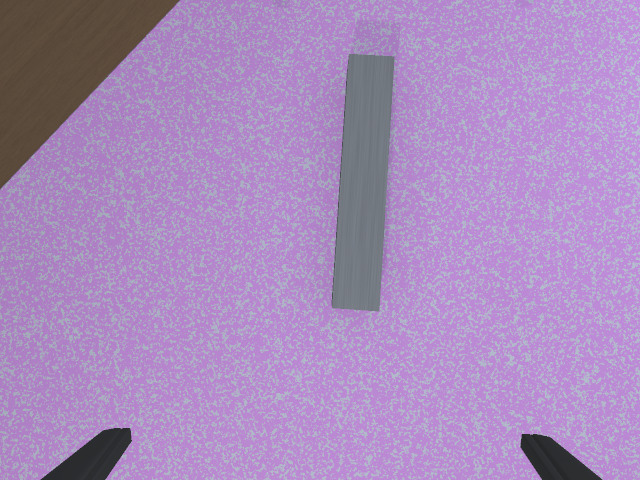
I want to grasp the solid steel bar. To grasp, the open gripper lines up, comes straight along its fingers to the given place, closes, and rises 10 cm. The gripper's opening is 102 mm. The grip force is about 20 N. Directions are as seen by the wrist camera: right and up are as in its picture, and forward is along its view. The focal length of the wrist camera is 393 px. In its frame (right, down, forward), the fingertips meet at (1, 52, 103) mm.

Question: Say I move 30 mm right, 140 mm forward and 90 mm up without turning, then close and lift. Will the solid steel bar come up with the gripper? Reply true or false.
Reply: true

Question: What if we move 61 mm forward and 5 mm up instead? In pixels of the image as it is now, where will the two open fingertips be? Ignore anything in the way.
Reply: (201, 351) and (445, 354)

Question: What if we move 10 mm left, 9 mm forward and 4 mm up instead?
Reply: (112, 406) and (469, 410)
